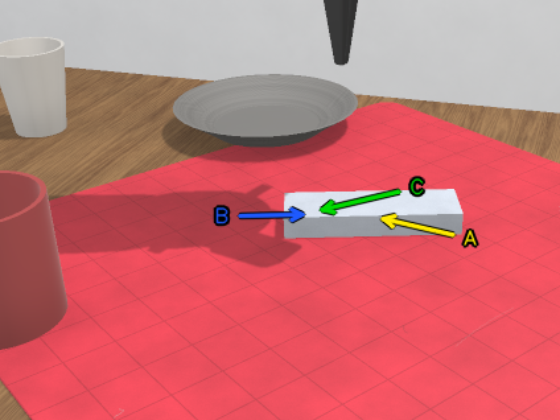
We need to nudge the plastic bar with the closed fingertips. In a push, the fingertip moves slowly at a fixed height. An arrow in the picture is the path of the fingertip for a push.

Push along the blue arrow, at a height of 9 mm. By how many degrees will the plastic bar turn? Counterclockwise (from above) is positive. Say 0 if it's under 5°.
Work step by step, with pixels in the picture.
The push goes from (240, 215) to (302, 214).
In the picture, it goes mostly right.
The center of mass is at (371, 213).
The push's line passes through the center of mass.
Pushing right, through the center of mass, slides it with almost no turn.
Answer: 0
